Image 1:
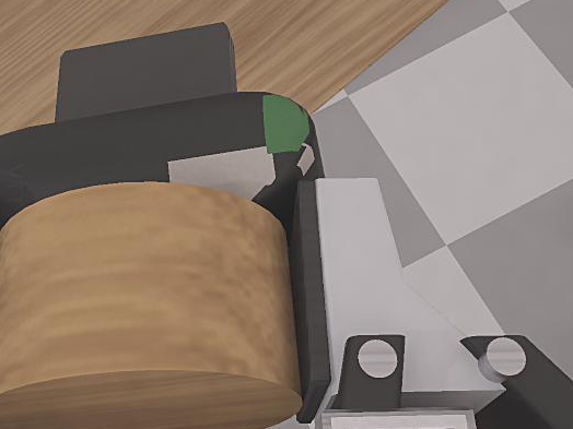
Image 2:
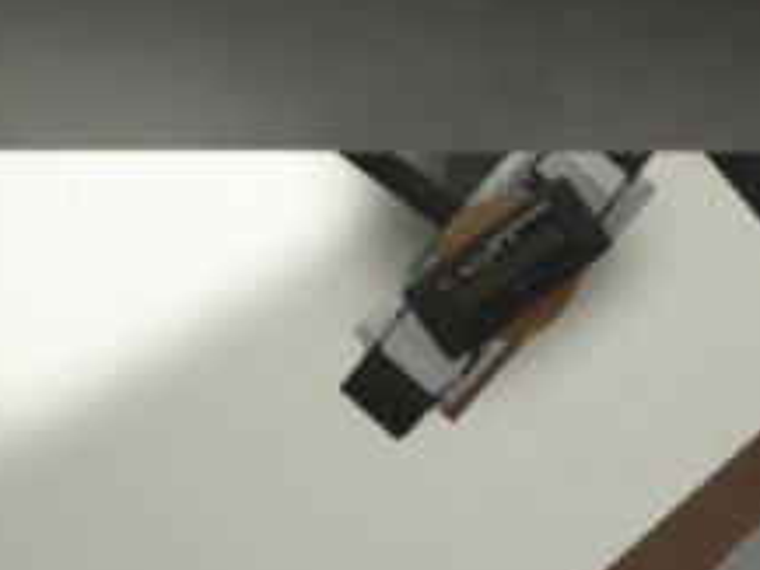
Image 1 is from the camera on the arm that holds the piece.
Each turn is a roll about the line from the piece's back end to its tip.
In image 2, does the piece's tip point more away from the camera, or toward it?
toward
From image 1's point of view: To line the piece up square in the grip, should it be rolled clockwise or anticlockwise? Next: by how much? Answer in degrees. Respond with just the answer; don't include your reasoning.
12 deg clockwise
